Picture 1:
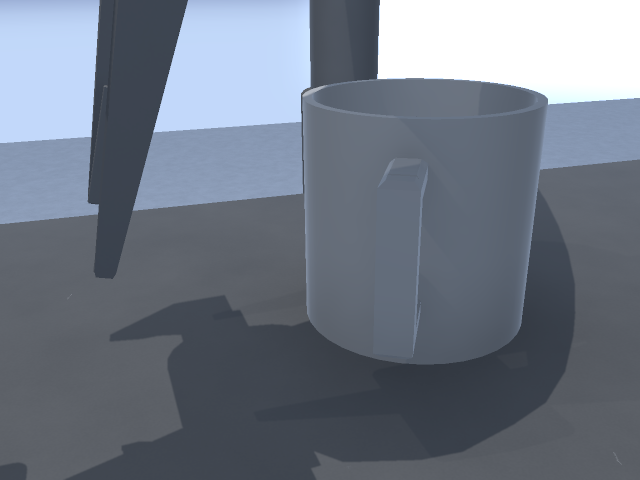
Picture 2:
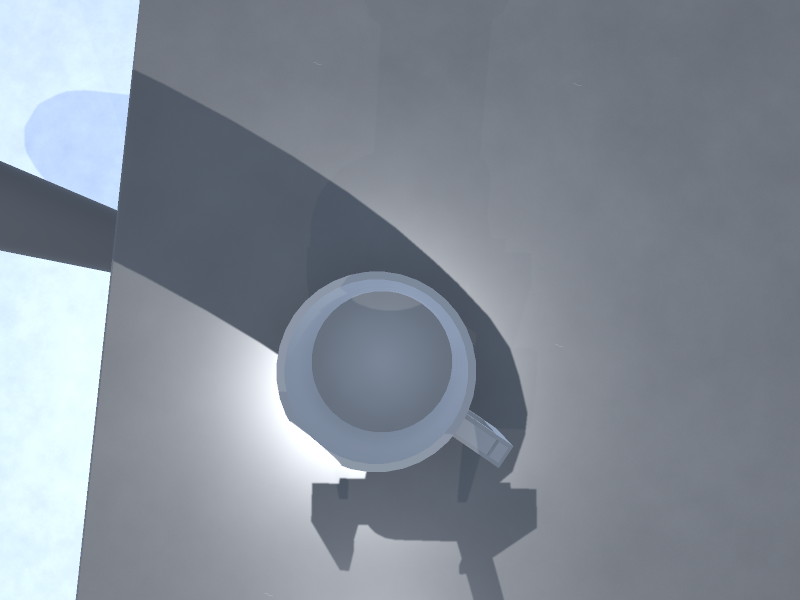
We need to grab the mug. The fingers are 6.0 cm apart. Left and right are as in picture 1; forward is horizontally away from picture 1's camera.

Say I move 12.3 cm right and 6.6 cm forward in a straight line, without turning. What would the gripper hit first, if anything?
The mug
